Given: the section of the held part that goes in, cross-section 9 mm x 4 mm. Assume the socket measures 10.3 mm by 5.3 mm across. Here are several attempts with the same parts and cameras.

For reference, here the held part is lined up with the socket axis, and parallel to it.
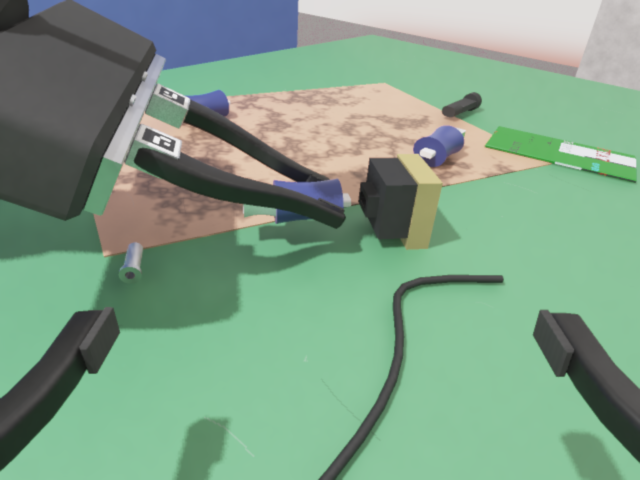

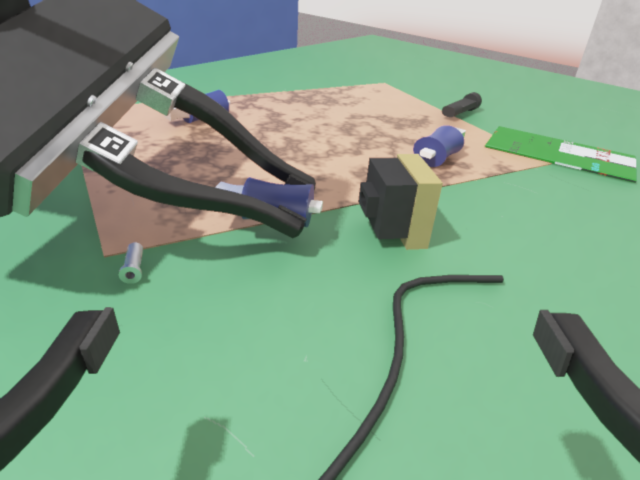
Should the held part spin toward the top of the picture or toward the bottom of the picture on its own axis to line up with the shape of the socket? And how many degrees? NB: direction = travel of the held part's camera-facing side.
Down, 7 degrees
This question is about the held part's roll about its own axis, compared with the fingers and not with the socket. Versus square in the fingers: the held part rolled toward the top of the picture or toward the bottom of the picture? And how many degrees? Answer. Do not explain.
Up, 17 degrees
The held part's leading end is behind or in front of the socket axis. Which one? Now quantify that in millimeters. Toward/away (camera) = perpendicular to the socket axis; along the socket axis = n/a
In front, 4 mm
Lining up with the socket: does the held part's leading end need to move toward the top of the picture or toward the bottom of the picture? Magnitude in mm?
Up, 3 mm
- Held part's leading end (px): (321, 207)
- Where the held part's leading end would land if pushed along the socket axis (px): (365, 206)
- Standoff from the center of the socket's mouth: 22 mm

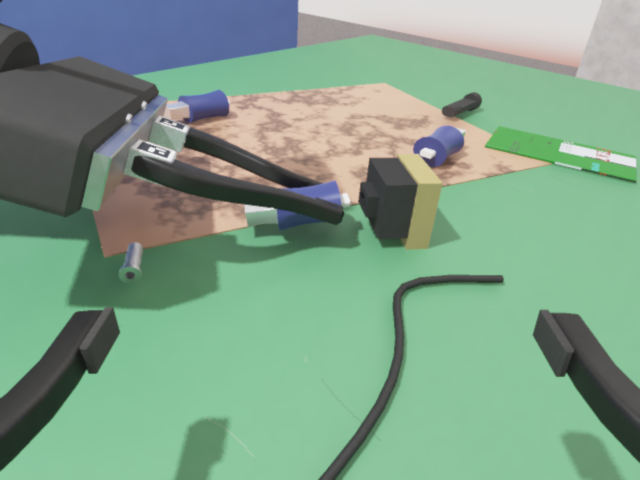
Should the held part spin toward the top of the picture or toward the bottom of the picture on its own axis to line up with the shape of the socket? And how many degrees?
Up, 3 degrees
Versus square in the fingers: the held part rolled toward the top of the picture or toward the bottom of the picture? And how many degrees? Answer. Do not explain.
Down, 12 degrees
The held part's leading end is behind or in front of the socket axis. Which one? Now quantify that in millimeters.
Behind, 5 mm
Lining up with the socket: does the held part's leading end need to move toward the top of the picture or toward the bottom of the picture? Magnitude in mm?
0 mm
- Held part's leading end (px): (348, 200)
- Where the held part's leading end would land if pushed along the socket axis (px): (360, 199)
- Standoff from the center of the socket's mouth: 6 mm

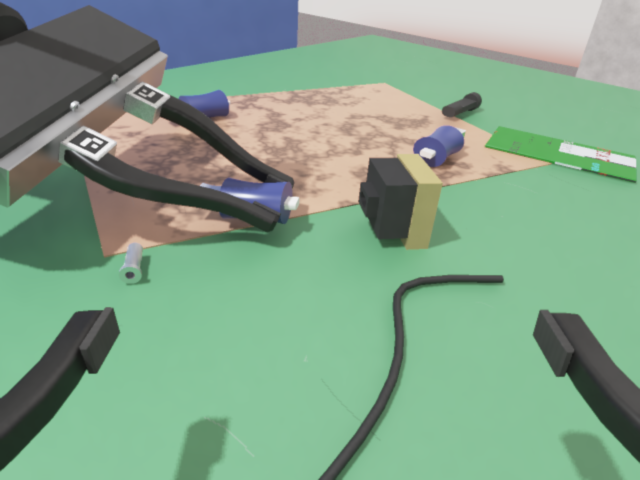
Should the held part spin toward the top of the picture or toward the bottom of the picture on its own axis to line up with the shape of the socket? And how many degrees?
Down, 2 degrees
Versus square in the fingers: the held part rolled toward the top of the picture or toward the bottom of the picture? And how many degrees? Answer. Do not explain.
Up, 7 degrees
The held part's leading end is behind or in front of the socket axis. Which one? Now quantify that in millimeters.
Behind, 5 mm
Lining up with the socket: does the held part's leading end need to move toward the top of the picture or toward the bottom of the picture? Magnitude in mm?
Up, 1 mm
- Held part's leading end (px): (297, 203)
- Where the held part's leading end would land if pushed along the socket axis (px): (360, 202)
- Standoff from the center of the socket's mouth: 33 mm

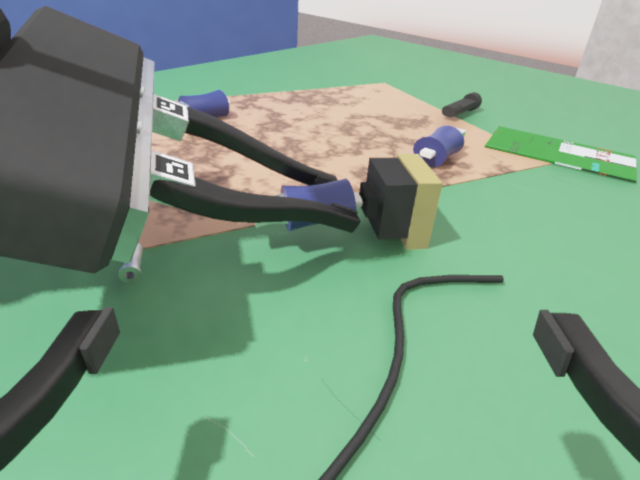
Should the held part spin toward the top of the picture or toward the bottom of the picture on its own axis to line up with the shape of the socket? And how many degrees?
Up, 9 degrees
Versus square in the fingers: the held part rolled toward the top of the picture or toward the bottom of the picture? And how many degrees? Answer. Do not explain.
Down, 5 degrees
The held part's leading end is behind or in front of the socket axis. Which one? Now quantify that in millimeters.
In front, 4 mm
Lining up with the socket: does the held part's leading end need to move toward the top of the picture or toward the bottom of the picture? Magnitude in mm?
0 mm
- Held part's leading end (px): (359, 199)
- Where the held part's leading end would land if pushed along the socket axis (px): (365, 199)
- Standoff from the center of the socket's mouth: 3 mm

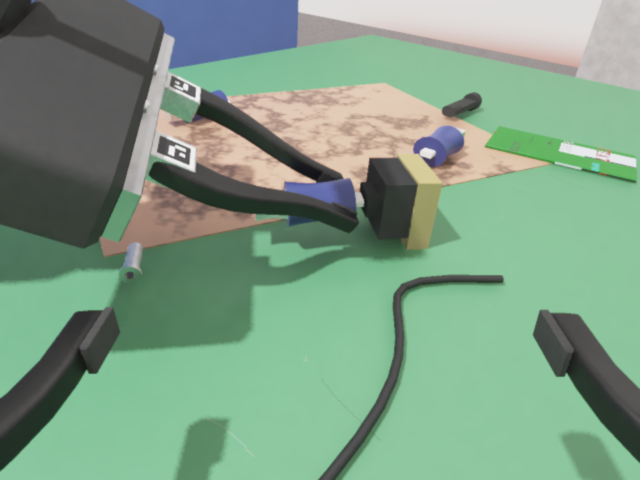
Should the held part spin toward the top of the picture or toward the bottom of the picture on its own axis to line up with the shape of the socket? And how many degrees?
Up, 8 degrees
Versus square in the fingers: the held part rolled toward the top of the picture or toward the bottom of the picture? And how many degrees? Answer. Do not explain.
0 degrees
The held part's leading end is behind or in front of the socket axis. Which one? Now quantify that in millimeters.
In front, 5 mm
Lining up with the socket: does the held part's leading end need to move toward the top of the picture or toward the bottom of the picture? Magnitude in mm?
0 mm
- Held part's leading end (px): (361, 199)
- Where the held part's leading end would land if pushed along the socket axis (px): (365, 199)
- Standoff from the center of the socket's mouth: 2 mm
